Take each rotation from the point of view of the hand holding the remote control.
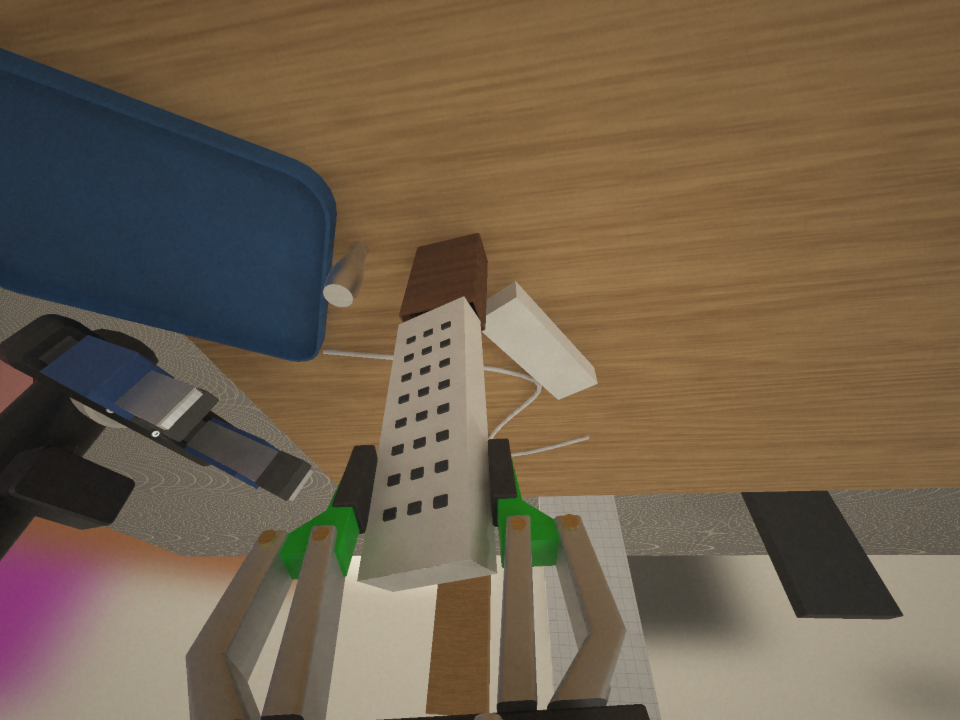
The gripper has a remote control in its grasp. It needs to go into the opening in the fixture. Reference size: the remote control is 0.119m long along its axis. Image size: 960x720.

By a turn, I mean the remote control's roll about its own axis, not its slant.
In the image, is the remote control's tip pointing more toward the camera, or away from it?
Away
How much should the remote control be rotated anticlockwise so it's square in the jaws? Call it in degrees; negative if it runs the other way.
-25
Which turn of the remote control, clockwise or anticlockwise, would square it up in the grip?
Clockwise
